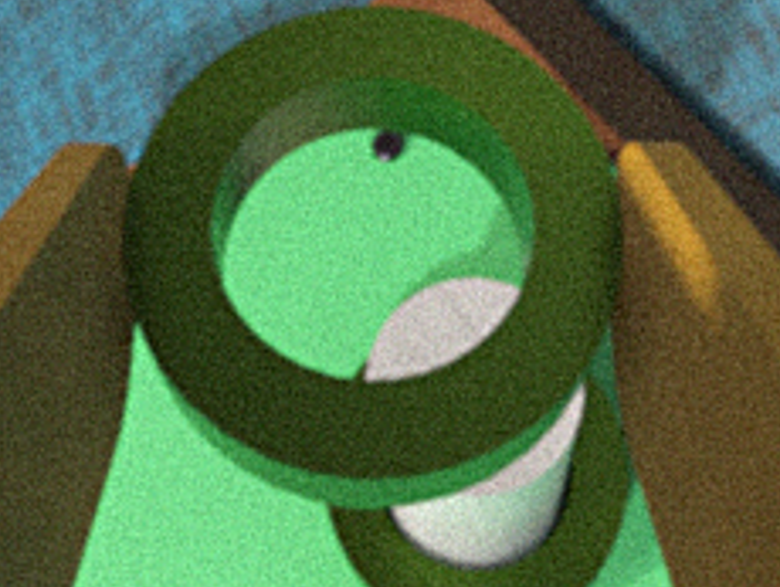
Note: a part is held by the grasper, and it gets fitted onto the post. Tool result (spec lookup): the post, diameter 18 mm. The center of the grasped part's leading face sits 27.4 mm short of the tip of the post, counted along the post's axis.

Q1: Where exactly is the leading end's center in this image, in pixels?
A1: (373,264)

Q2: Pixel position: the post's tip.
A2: (473,382)

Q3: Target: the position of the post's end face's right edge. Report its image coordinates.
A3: (581,374)

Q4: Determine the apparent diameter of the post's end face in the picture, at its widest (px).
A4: 220 px

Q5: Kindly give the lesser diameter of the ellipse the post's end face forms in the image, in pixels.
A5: 214 px

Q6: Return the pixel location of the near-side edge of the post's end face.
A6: (485,496)

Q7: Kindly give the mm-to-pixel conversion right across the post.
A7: 12.0

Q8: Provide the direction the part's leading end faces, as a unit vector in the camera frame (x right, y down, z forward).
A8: [0.00, 0.55, 0.84]

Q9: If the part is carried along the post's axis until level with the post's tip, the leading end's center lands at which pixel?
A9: (393,383)

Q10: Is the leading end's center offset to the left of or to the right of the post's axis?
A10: Left

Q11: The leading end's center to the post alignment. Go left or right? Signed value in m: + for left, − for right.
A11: -0.007

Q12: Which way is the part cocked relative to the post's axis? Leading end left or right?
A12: Left

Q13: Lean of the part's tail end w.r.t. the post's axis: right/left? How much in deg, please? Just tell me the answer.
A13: Right, 4°
